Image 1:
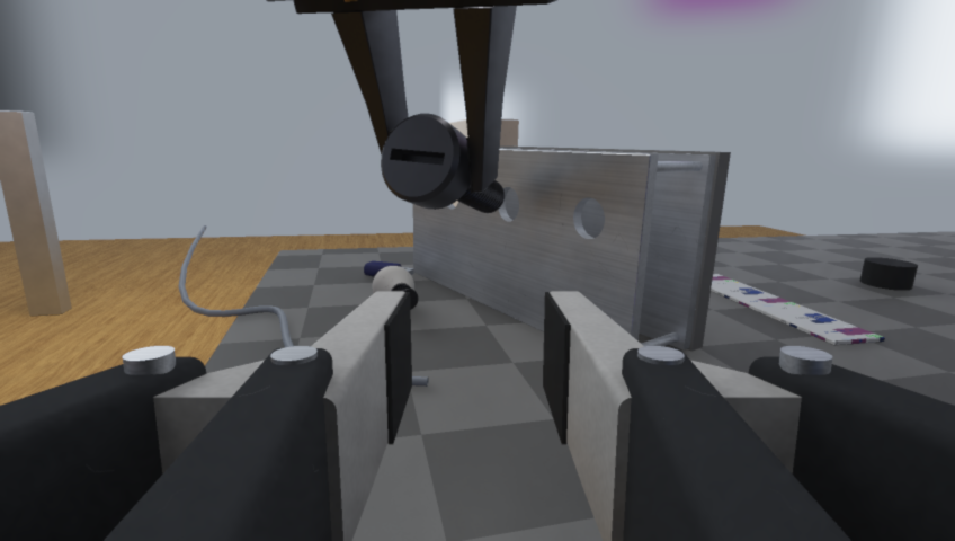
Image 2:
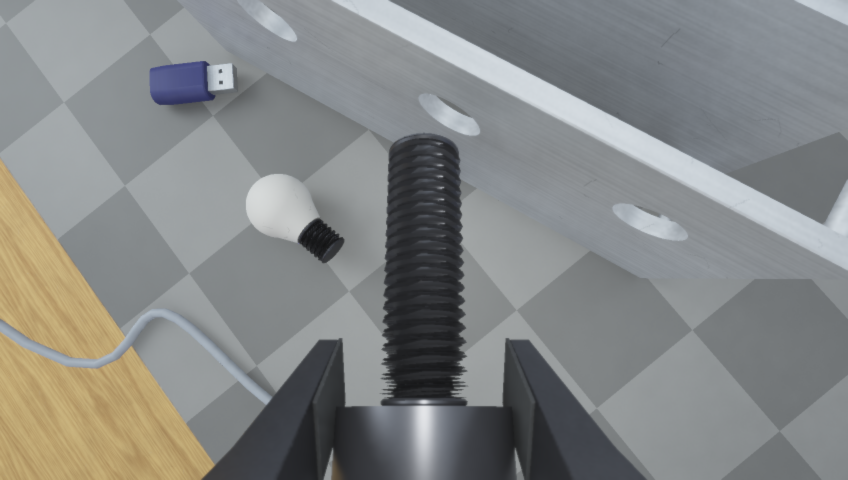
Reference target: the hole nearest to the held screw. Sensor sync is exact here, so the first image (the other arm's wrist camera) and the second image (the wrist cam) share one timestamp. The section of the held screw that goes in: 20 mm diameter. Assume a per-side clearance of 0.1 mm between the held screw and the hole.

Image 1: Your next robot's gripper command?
Swing the held screw's back end 12° toward the bottom of the picture and 32° further from the camera, pivoting on its tip. Shift the held screw 4.9 mm toward the bottom of the picture and 0.7 mm further from the camera. Then guide it straight in.
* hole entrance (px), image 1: (508, 204)
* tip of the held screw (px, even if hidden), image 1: (489, 196)
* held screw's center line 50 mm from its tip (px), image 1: (451, 175)
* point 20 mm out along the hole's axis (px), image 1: (480, 206)
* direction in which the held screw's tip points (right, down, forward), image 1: [0.39, 0.06, 0.92]
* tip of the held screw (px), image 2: (424, 152)
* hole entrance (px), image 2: (449, 115)
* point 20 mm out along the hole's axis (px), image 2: (414, 175)
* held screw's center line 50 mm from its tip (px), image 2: (424, 336)
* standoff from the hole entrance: 14.0 mm
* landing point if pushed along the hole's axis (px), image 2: (449, 108)
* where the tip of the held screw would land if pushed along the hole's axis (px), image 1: (508, 195)
